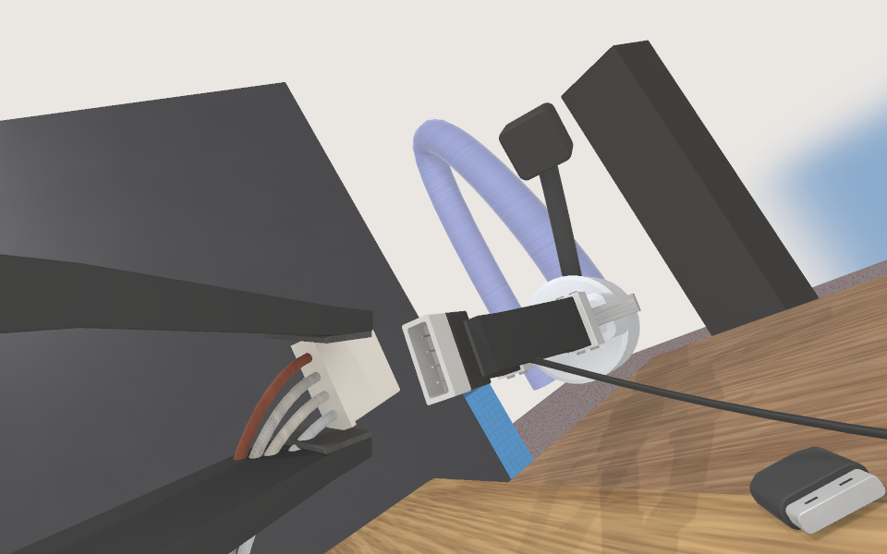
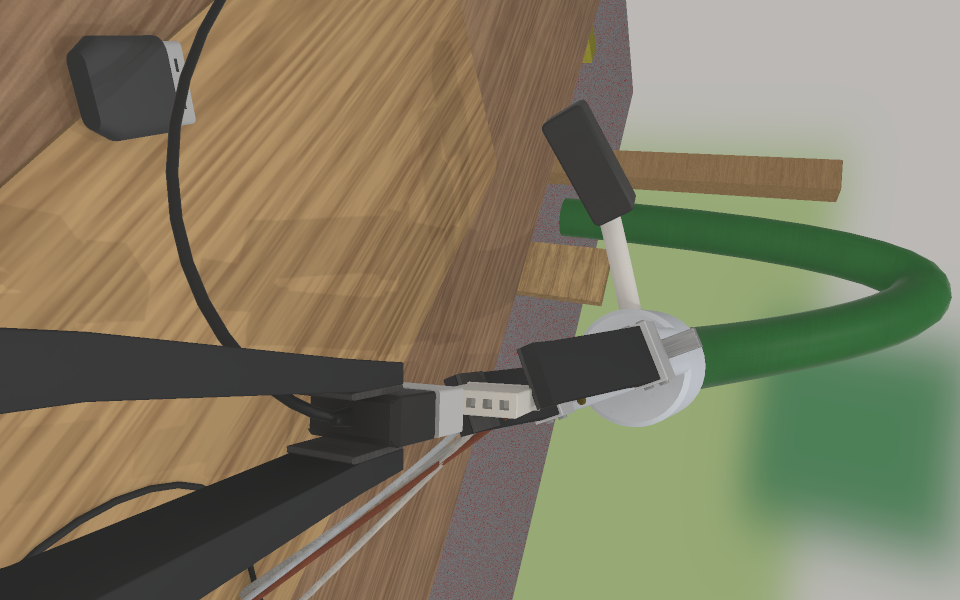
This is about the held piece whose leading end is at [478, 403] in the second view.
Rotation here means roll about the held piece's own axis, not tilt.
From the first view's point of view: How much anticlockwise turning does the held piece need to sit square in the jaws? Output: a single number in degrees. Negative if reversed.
-23
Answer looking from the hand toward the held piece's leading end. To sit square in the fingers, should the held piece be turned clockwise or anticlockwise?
Clockwise
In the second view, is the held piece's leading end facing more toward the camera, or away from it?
Toward
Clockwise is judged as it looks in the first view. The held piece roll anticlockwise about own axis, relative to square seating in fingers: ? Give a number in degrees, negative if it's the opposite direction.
+23
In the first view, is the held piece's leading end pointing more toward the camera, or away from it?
Away
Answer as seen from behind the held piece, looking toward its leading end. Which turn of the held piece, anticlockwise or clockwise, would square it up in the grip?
Clockwise
